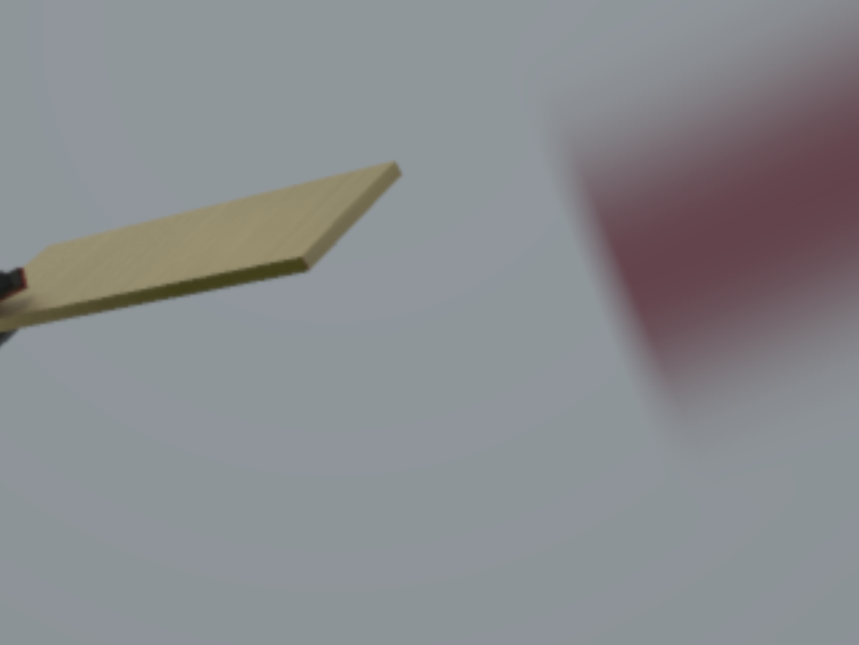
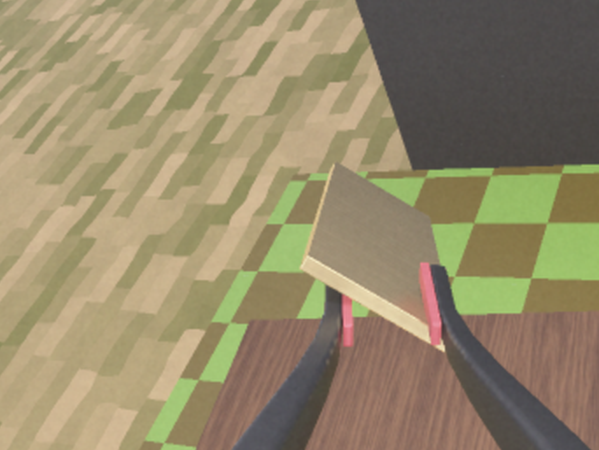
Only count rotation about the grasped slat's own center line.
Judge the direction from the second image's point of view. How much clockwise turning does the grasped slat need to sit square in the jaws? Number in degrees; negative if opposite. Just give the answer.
-31
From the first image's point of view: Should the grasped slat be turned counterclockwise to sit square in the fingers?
No
